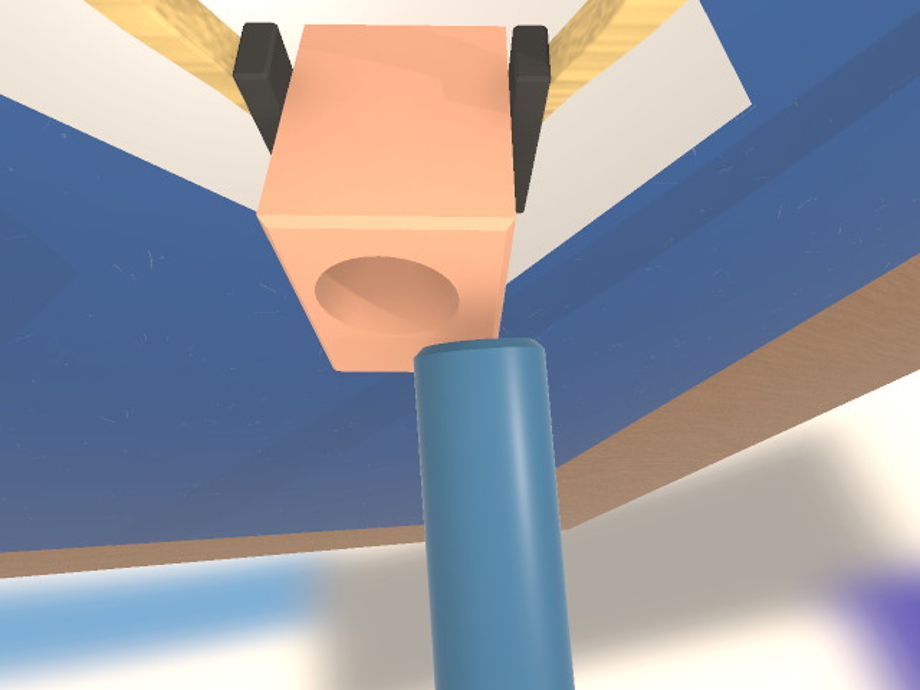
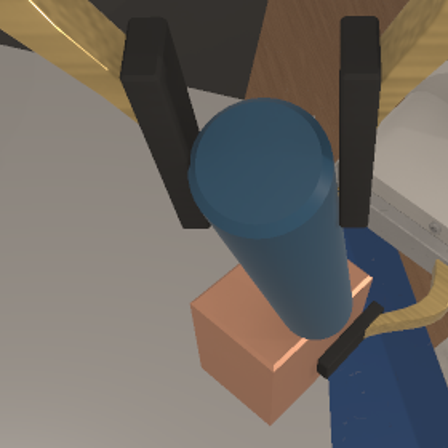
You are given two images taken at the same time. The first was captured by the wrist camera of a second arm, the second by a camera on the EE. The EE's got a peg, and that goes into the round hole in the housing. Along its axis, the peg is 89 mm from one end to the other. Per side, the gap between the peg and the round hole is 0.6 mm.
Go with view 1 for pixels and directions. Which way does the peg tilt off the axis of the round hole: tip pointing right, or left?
Left

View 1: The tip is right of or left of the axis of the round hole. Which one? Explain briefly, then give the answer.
Tip at (478, 344), round hole at (388, 300)
Gap along the axis ≈ 5.0 mm
Pushed straight in, it lands at (477, 319)
Its miss has a component of 90.3 px right
Scale that way ≈ 5.95 px/mm
Offset = 90.3 / 5.95 = 15.2 mm
=> Right

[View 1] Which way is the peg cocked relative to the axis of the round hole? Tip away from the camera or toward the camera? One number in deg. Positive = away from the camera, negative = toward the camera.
-22

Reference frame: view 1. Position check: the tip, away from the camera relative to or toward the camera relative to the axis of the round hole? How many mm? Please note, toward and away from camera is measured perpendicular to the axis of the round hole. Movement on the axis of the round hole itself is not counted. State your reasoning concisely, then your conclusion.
View 1: tip at (478, 344), round hole at (388, 300)
View 2: tip at (316, 304), round hole at (291, 274)
Let g be the gap along the axis, d the offset away from view 1's camera, and s the offset to the right in view 1
s ≈ 15.2 mm
In view 1 it looks 6.0 mm out along the axis: 0.85 g + 0.53 d - 0.06 s = 6.0
In view 2 it looks -8.0 mm out along the axis: 0.6 g - 0.61 d - 0.52 s = -8.0
Solving: g = 5.0 mm, d = 5.1 mm
=> 5.1 mm away
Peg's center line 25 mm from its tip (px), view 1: (489, 495)
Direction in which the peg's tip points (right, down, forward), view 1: [-0.07, -0.99, 0.09]
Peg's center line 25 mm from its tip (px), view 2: (306, 281)
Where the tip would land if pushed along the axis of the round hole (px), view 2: (314, 313)
